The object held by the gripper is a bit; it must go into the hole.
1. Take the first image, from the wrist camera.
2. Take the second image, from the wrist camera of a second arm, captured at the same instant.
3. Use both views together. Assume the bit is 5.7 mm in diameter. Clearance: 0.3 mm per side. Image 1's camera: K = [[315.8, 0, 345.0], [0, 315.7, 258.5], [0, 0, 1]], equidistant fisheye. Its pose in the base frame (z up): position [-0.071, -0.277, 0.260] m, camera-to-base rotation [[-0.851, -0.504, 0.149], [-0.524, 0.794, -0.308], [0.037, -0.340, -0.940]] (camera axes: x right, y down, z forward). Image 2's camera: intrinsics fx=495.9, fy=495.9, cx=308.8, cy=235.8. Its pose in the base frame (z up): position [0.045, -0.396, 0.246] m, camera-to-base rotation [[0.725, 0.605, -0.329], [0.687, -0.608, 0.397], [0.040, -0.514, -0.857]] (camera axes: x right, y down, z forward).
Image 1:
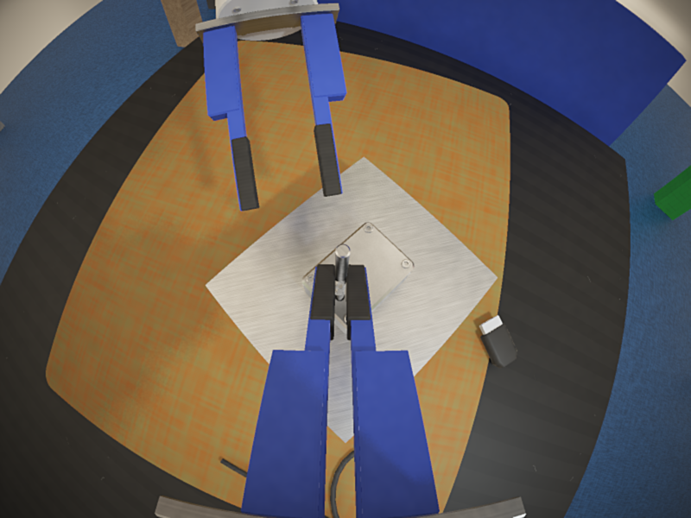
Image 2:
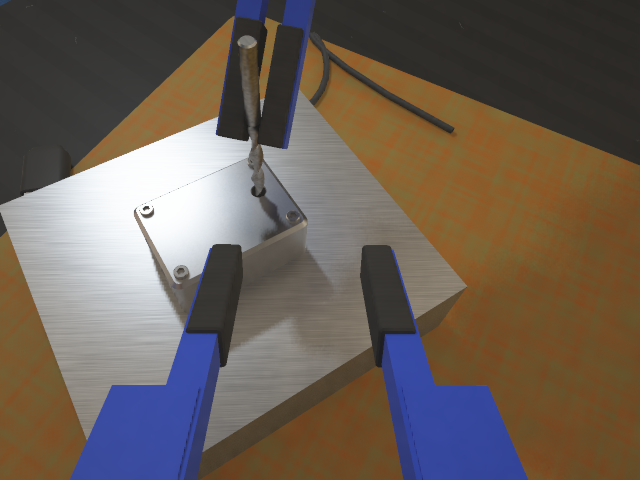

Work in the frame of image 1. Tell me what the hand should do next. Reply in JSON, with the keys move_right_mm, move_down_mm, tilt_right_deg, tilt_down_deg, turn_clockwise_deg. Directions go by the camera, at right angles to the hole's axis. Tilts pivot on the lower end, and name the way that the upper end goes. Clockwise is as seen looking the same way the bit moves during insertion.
{"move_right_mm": 0.1, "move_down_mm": 0.1, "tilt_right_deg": 0, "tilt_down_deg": 0, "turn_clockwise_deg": 0}
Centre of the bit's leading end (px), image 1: (339, 295)
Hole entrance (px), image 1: (339, 295)
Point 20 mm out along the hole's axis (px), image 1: (340, 287)
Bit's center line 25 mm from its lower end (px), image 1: (340, 284)
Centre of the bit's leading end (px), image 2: (258, 190)
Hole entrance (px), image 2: (258, 190)
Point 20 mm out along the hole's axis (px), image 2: (256, 160)
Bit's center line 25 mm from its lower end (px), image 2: (255, 151)
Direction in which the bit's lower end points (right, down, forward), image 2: [-0.04, 0.52, 0.86]
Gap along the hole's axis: 0 mm
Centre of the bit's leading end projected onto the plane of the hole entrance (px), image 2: (258, 191)
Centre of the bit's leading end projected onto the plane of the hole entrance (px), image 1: (339, 295)
